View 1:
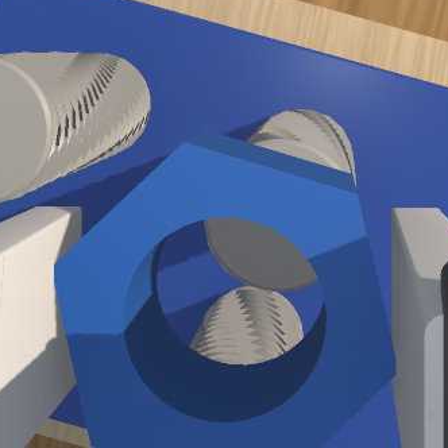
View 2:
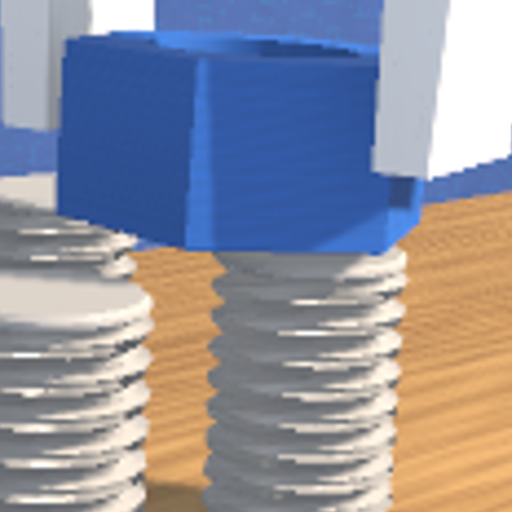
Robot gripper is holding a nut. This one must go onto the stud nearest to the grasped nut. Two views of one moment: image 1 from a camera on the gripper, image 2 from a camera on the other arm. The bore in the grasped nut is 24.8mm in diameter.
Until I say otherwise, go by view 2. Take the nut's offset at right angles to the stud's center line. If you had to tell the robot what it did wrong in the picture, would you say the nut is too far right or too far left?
I'd say it's too far left.

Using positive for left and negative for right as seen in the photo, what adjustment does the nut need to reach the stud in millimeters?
-8 mm

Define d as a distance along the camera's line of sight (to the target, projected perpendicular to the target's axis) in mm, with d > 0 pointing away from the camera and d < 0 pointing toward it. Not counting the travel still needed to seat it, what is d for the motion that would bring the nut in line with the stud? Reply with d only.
5

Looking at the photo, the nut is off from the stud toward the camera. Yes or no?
Yes
